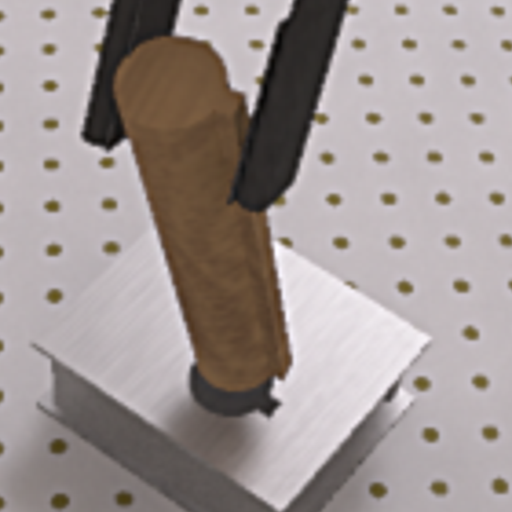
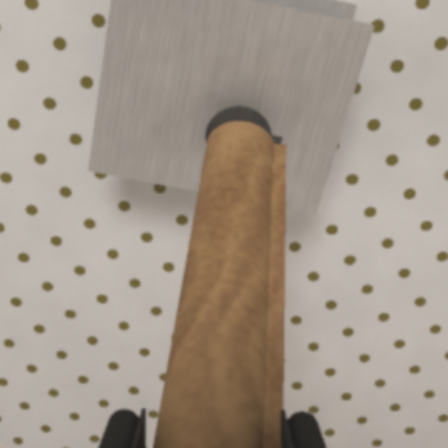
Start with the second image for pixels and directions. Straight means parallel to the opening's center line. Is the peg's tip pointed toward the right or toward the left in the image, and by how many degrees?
Toward the right, 4.8°
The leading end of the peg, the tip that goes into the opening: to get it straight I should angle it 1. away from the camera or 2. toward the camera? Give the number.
1
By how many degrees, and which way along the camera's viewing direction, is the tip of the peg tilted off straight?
13.1° toward the camera
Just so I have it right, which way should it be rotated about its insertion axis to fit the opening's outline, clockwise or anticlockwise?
Clockwise
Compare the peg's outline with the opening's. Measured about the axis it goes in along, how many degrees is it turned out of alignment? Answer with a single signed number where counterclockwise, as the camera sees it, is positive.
+10.8 degrees
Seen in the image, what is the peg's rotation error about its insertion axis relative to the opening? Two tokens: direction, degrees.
anticlockwise 10.8
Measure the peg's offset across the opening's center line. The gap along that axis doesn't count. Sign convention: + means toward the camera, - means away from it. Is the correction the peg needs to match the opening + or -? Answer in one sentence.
The correction is -.
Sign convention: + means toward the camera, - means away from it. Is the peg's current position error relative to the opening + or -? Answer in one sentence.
The error is +.
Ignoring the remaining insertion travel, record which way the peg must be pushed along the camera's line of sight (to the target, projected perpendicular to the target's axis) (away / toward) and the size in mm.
Away, 1.0 mm
